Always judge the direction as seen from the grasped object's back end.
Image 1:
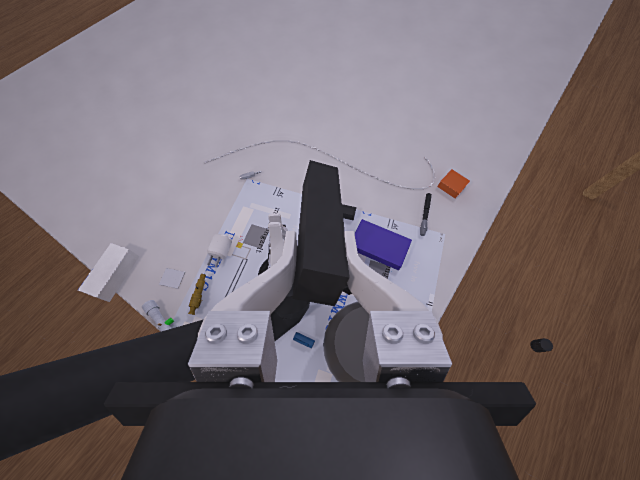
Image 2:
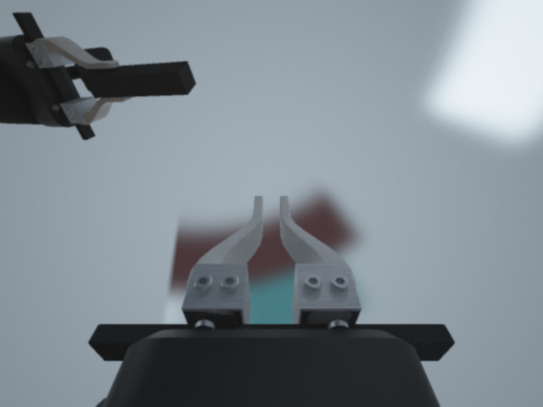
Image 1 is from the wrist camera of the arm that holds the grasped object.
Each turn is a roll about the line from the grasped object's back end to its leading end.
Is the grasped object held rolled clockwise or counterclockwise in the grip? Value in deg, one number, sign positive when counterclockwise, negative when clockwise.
-16
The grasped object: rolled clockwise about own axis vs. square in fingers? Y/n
Yes
